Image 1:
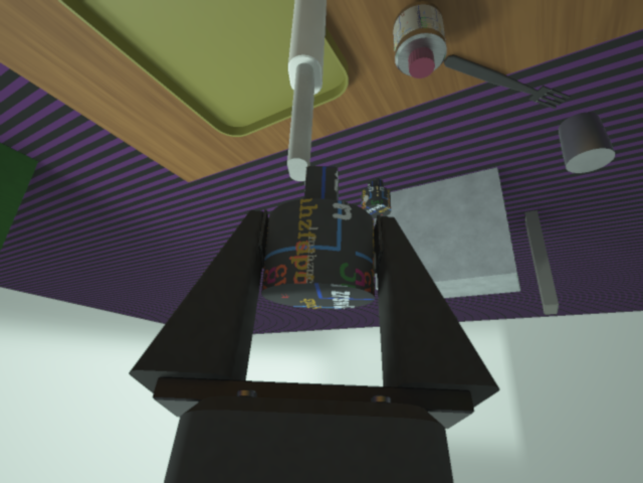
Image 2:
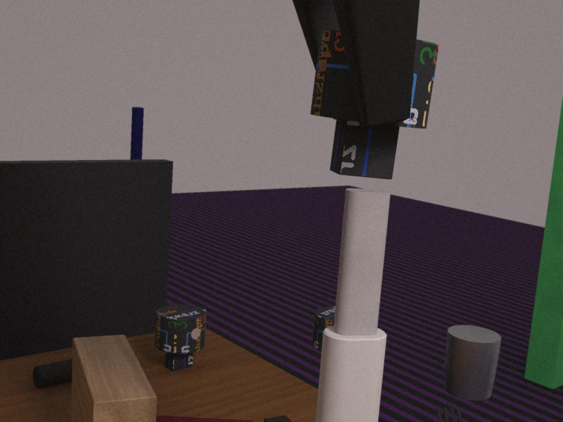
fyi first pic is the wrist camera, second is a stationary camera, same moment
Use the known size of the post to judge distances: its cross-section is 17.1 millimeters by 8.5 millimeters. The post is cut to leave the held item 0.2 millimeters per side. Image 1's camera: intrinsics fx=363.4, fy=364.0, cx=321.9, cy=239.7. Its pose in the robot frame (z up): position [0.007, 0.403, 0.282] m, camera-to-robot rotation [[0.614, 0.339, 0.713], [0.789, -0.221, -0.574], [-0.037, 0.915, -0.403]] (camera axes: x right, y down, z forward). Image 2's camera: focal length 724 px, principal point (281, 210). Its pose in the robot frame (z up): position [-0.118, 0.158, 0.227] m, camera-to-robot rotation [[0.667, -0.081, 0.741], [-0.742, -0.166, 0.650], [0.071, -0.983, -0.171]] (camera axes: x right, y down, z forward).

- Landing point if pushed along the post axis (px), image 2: (359, 186)
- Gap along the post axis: 4.4 mm
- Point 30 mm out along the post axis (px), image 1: (293, 232)
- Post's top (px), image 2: (368, 190)
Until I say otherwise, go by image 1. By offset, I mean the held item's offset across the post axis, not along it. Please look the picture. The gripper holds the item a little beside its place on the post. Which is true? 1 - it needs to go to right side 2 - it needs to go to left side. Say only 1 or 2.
2
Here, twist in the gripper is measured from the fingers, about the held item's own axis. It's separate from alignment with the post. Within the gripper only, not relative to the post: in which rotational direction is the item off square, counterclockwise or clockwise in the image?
Counterclockwise
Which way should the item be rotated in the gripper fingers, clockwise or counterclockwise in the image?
Clockwise
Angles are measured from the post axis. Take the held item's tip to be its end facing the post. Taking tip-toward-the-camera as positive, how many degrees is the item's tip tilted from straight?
3 degrees
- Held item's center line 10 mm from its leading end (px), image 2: (364, 149)
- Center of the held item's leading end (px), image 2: (360, 174)
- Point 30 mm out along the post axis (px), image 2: (375, 109)
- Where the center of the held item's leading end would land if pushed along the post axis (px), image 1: (323, 170)
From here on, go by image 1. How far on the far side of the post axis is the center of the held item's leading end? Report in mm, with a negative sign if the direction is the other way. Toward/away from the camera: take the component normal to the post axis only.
-0.9
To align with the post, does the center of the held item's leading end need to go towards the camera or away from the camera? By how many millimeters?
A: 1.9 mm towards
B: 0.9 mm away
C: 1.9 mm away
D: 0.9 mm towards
B
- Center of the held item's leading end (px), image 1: (323, 179)
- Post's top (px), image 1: (298, 170)
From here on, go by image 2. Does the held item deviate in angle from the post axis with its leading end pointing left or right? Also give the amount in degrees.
3° left
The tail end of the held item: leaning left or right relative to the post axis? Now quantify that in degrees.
3° right
